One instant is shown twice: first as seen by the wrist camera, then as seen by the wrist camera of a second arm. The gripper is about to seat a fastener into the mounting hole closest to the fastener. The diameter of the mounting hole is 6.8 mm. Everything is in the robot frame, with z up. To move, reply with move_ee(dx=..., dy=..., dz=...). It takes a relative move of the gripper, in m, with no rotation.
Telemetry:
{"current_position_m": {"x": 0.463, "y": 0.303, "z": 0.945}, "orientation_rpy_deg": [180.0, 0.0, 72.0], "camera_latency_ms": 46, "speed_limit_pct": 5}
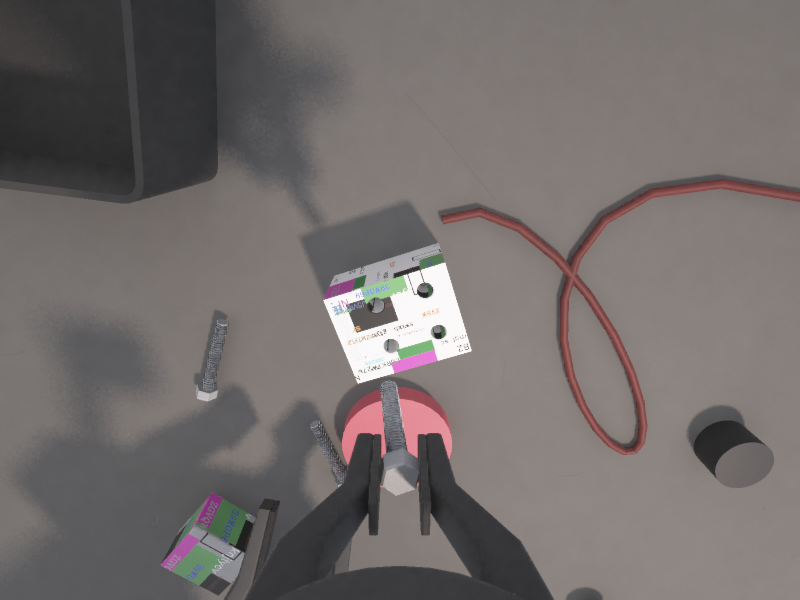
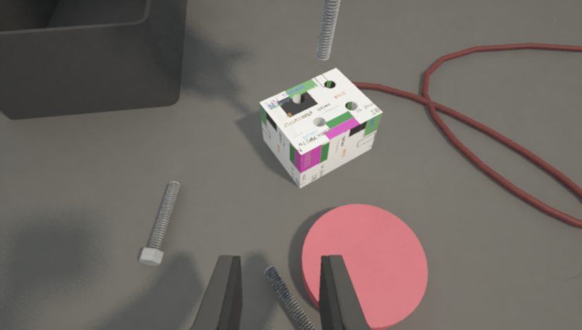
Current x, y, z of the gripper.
{"x": 0.463, "y": 0.303, "z": 0.945}
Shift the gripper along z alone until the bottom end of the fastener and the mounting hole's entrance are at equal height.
move_ee(dx=0.000, dy=0.000, dz=-0.038)
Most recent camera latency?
46 ms
